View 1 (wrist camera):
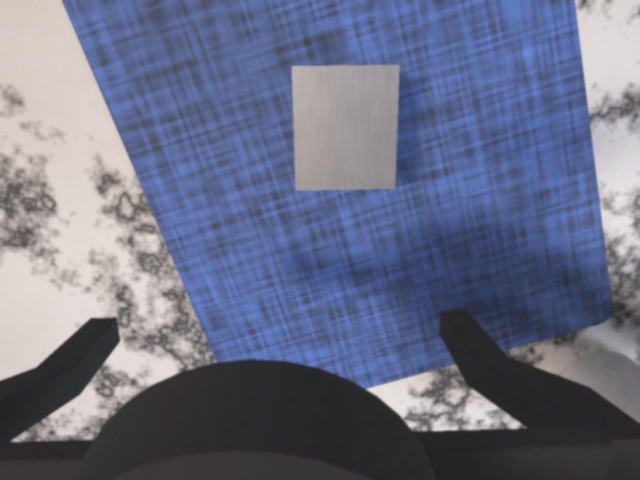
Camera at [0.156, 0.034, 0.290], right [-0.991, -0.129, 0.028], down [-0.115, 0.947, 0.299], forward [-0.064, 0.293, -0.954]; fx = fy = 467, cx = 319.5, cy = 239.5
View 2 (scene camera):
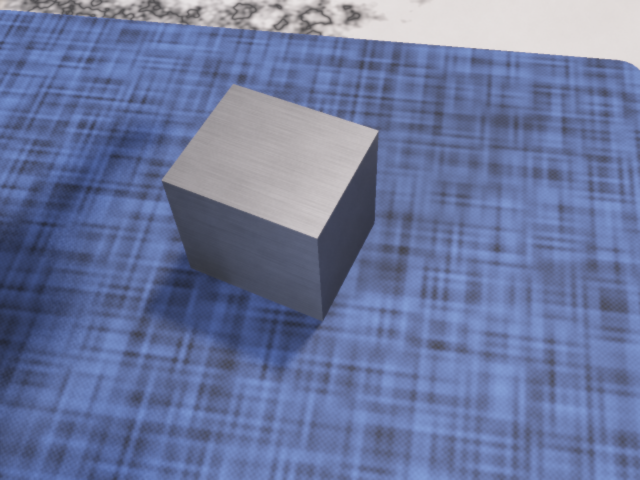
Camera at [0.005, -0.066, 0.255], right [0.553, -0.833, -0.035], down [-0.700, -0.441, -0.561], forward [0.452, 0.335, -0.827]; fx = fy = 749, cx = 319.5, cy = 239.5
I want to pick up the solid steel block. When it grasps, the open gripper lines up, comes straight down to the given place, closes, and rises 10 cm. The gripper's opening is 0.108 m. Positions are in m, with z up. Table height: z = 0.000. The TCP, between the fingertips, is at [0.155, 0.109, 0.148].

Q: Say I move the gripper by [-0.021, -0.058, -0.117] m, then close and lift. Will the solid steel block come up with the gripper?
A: Yes.

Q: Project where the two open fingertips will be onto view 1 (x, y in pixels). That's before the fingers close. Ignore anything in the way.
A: [241, 132] and [440, 130]

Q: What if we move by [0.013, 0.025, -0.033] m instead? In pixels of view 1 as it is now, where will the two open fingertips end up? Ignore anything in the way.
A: [117, 341] and [376, 335]

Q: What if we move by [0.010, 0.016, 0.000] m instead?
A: [88, 368] and [402, 360]
